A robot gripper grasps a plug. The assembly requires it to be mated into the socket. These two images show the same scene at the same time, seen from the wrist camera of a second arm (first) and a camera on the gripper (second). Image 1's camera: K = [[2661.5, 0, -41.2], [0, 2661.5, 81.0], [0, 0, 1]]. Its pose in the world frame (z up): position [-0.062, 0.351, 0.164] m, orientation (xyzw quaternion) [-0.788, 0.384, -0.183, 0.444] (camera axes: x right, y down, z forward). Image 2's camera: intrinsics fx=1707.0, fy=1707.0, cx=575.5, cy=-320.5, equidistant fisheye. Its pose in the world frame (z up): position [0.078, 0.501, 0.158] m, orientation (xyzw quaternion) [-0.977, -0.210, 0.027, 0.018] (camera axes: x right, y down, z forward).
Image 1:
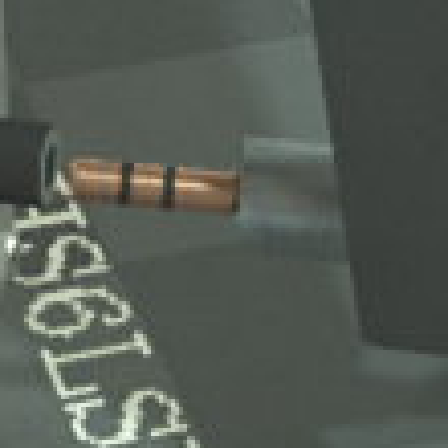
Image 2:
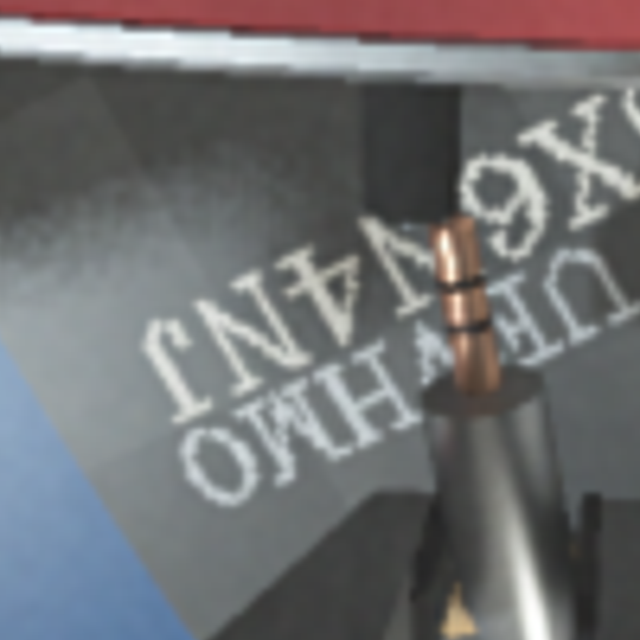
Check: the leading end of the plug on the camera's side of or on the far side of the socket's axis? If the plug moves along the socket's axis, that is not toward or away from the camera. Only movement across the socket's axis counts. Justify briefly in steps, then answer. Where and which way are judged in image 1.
Image 1: tip at [69, 178], socket at [49, 166]
Image 2: tip at [449, 218], socket at [412, 213]
Let g be the gap along the axis, d the offset away from image 1's camera, and s the offset downward in image 1
s ≈ 0.8 mm
In image 1 it looks 1.7 mm out along the axis: 0.97 g + 0.23 d = 1.7
In image 2 it looks 2.7 mm across the axis (right is positive): 0.88 d - 0.47 s = 2.7
Solving: g = 0.9 mm, d = 3.5 mm
=> far side

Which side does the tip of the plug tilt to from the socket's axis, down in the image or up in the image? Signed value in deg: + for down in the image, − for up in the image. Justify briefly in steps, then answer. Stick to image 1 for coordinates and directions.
Tip at [69, 178]
20 mm back along its center line: [313, 202]
If it were straight, that would be at [310, 208]
The difference has a component of 6.4 px up in the image
At about 12.35 px/mm, that's 6.4 / 12.35 = 0.5 mm
Its rear end leans asin(0.5 / 20) = 1° that way, so its tip points down in the image
=> +1

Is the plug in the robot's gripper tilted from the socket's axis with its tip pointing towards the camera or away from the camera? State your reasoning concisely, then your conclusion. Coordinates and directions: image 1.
If it were straight, the plug would be seen about 77° from end-on
It's seen about 88° from end-on
Its rear end leans 88 - 77 = 11° away from the camera, so its tip points towards the camera
=> towards

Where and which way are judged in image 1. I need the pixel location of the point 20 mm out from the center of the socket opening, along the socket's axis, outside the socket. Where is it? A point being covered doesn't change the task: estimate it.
[293, 196]

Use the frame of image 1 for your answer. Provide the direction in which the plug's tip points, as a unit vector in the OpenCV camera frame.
[-0.99, -0.09, 0.09]

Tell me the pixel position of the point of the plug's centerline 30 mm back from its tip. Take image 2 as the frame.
[515, 568]

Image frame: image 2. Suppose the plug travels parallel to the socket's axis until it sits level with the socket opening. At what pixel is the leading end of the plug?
[449, 205]

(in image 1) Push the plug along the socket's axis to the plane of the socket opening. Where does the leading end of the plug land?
[58, 176]

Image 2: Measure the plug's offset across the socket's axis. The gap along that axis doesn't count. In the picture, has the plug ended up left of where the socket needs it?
No

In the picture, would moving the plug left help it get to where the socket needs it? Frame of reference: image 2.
Yes

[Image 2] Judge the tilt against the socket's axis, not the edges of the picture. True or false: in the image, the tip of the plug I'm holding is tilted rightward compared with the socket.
False

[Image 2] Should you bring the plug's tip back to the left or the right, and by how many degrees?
The right, 10°
